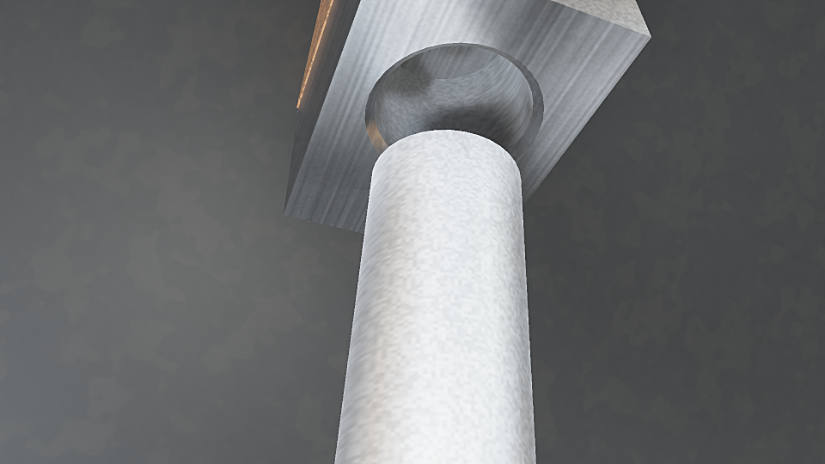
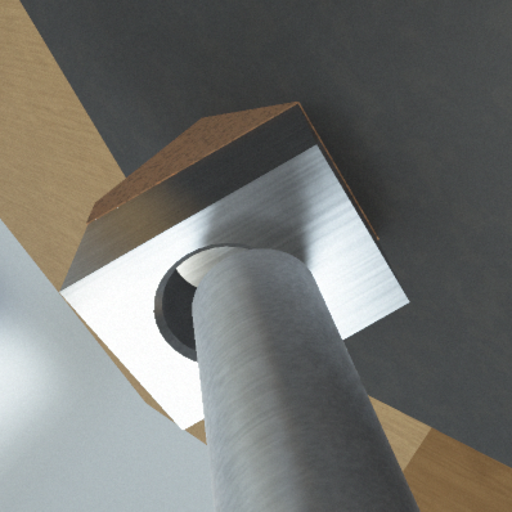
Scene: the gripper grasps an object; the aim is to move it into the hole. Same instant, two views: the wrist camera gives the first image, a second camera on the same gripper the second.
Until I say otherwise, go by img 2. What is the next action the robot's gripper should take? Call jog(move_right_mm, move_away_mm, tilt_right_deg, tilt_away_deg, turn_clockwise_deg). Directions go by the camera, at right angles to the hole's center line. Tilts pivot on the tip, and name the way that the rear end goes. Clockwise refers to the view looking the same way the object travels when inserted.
jog(-7.3, 5.9, -5, -1, 0)
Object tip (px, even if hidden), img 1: (446, 177)
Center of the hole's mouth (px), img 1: (454, 119)
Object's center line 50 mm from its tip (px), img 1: (437, 396)
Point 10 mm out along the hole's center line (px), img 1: (457, 151)
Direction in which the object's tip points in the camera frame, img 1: [0.06, -0.79, 0.61]
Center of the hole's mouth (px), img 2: (227, 307)
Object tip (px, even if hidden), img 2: (255, 301)
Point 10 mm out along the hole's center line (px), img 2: (228, 328)
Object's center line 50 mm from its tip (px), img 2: (294, 440)
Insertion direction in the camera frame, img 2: [-0.19, -0.38, 0.90]
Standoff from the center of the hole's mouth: 8.0 mm
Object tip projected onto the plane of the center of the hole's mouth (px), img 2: (254, 285)
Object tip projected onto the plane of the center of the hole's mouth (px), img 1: (444, 151)

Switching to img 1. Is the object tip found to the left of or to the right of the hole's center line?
Left

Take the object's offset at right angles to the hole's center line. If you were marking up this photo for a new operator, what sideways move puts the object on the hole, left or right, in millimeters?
Right, 2.7 mm
